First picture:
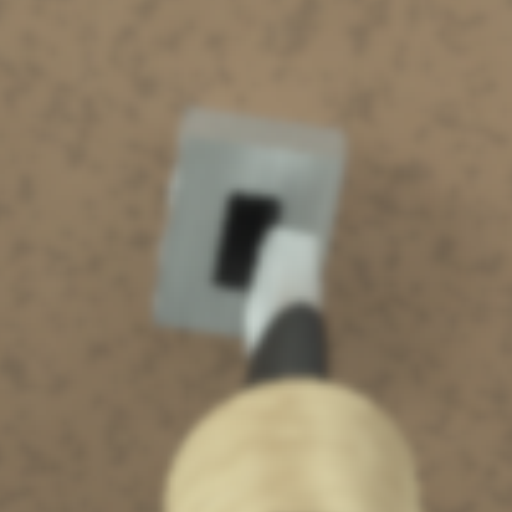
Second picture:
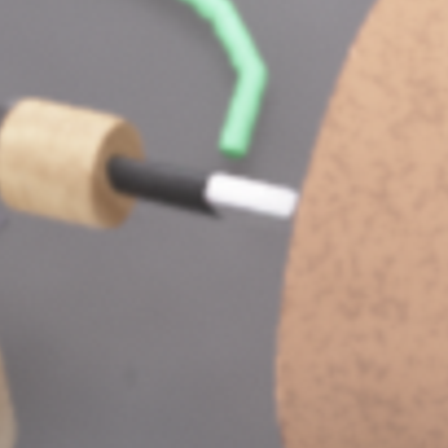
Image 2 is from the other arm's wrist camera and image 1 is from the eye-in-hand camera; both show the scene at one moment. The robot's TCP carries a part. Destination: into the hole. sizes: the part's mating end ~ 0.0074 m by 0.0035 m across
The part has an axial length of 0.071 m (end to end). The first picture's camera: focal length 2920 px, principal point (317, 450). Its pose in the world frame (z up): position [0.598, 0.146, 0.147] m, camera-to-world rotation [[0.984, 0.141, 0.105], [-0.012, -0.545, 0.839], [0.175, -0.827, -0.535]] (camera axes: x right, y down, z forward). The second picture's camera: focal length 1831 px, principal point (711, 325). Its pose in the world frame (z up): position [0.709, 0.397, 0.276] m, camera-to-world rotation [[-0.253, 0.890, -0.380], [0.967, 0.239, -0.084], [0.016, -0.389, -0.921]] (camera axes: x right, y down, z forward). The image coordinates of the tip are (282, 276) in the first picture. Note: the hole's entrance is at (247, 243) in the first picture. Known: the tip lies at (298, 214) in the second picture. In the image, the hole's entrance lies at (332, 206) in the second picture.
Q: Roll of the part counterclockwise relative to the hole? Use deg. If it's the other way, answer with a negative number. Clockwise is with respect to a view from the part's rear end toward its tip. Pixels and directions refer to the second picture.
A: -3.9

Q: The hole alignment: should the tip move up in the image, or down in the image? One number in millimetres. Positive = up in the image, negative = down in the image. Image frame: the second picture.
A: 2.2

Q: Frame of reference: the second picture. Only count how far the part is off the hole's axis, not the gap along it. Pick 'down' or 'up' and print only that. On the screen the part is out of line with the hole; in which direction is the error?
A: down

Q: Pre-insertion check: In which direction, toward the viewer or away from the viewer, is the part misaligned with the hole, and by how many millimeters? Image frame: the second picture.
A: Toward the viewer, 1.0 mm

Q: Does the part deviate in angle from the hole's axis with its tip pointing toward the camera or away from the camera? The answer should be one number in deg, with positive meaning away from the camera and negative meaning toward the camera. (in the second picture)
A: -0.5

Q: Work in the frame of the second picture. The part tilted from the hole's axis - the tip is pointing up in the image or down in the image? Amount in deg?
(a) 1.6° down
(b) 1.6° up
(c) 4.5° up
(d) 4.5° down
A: b

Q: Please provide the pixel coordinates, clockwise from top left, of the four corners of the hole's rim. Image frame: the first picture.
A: (229, 190), (283, 198), (264, 294), (212, 286)

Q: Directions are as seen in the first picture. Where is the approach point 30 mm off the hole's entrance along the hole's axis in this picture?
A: (243, 485)

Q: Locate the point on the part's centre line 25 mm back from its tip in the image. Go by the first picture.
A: (290, 488)

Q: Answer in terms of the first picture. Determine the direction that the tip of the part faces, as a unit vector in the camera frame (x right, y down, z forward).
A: [-0.03, -0.56, 0.83]

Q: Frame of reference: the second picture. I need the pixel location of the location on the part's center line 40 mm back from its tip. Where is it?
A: (23, 154)

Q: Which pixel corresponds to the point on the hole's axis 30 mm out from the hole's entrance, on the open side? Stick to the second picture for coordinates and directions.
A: (126, 155)

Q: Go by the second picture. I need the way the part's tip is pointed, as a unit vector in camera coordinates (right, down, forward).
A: [0.97, 0.21, -0.09]

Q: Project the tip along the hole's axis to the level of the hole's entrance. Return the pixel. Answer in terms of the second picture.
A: (326, 221)

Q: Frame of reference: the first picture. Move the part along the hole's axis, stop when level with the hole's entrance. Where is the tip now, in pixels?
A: (282, 247)
